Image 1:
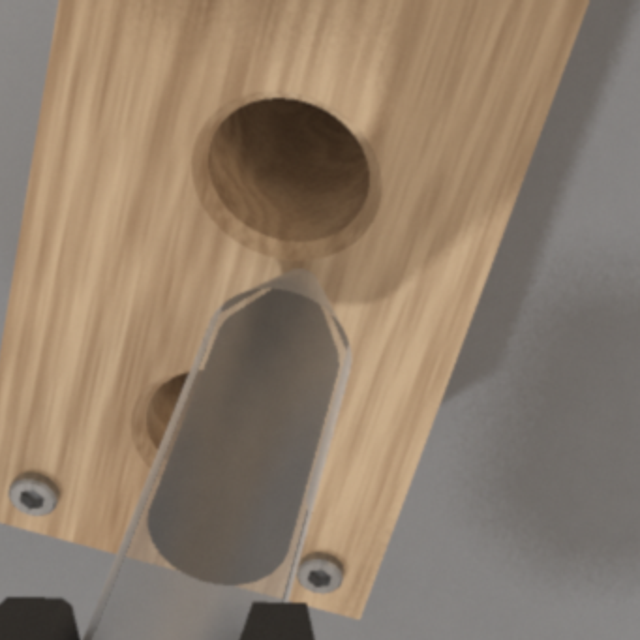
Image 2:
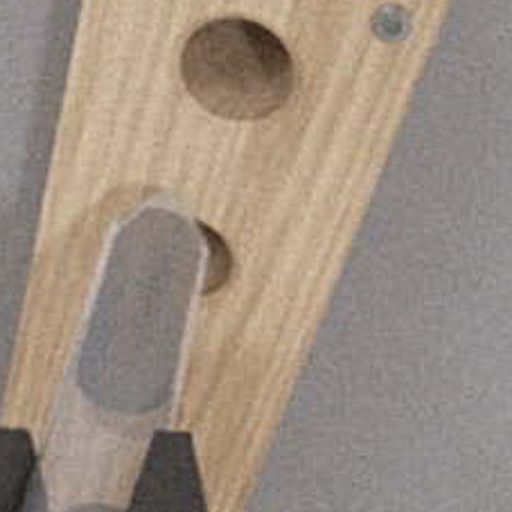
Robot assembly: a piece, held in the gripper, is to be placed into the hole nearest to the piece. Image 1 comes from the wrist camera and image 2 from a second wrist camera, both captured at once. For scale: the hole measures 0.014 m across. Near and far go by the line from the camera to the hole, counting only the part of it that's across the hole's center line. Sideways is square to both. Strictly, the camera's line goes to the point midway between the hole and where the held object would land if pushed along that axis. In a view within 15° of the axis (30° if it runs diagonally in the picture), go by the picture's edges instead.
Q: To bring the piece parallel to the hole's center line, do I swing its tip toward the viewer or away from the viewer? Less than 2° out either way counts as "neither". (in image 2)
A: neither

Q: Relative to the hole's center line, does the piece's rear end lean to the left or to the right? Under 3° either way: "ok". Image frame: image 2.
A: ok

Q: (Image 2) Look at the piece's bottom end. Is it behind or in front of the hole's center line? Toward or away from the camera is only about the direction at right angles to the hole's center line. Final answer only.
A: In front

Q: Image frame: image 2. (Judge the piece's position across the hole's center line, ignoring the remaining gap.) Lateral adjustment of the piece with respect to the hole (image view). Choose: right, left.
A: Right

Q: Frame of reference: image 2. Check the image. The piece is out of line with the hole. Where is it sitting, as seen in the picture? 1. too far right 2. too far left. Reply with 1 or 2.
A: 2
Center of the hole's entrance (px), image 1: (286, 178)
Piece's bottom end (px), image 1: (301, 283)
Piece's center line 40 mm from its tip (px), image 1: (205, 571)
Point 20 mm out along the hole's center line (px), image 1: (244, 304)
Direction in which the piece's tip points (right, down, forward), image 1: [0.03, -0.62, 0.78]
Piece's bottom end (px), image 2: (169, 199)
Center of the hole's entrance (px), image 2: (180, 263)
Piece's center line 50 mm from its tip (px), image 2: (99, 477)
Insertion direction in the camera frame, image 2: [0.00, -0.65, 0.76]
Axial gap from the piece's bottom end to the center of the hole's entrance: 0 mm
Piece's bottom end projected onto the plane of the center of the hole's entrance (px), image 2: (170, 198)
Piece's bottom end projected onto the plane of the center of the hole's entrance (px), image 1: (301, 282)

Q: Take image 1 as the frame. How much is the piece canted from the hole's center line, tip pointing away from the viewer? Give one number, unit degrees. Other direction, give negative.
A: 0.6

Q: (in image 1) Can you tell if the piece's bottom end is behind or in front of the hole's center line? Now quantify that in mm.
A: Behind, 10 mm
